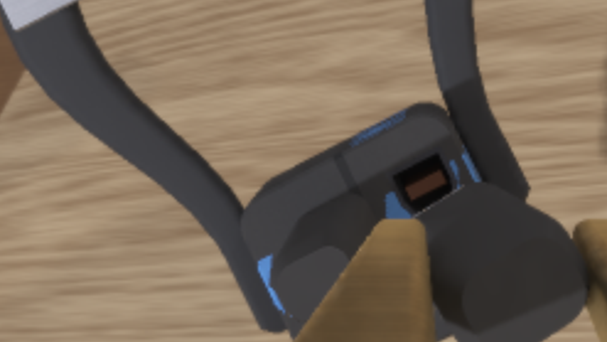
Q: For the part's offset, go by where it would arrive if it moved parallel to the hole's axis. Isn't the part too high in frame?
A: Yes
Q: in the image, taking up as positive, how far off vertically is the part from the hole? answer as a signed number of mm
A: +3.8 mm
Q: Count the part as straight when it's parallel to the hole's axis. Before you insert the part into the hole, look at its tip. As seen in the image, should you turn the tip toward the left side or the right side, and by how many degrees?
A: The right side, 6 degrees
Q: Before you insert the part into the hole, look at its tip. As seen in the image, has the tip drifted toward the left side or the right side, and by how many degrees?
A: The left side, 6 degrees
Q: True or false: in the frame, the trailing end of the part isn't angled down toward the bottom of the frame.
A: True
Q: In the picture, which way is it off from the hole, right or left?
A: right
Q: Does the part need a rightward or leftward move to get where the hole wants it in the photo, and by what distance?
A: Leftward, 3.4 mm
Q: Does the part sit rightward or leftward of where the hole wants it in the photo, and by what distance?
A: Rightward, 3.4 mm
